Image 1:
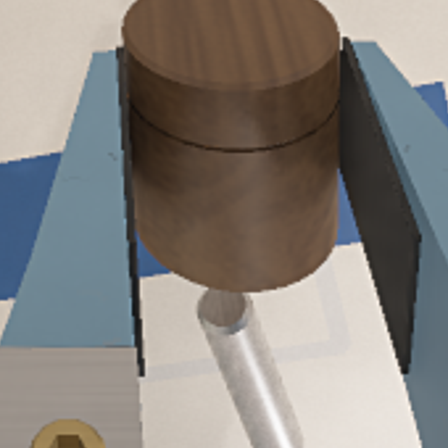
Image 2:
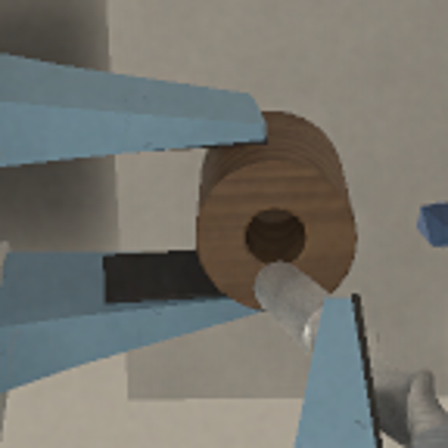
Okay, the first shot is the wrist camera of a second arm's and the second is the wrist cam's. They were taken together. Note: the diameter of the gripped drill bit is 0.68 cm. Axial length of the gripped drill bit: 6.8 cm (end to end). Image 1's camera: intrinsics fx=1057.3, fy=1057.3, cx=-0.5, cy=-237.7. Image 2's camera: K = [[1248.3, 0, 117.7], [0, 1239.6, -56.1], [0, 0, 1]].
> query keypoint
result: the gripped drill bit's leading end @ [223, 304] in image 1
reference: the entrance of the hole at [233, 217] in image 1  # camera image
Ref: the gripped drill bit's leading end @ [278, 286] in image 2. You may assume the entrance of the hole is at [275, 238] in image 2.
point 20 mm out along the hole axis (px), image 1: [237, 352]
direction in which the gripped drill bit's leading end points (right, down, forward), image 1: [-0.33, -0.83, -0.44]
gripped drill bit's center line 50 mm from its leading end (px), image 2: [389, 385]
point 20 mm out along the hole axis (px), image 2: [280, 300]
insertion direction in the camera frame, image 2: [0.10, -0.16, 0.98]
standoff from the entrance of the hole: 12.7 mm
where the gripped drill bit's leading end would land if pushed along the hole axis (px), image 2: [276, 248]
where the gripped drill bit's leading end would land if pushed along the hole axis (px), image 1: [220, 217]
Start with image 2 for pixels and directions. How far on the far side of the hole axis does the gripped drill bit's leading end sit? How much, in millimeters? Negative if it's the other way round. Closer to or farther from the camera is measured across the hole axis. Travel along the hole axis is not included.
1.5
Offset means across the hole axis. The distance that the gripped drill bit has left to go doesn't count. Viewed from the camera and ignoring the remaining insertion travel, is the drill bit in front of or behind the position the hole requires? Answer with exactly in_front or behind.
behind
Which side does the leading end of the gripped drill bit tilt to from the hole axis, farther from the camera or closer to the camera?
farther
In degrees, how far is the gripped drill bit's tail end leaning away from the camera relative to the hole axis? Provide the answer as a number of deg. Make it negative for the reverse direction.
-14
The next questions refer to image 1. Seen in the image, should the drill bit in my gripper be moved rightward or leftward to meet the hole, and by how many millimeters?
Rightward, 1.5 mm
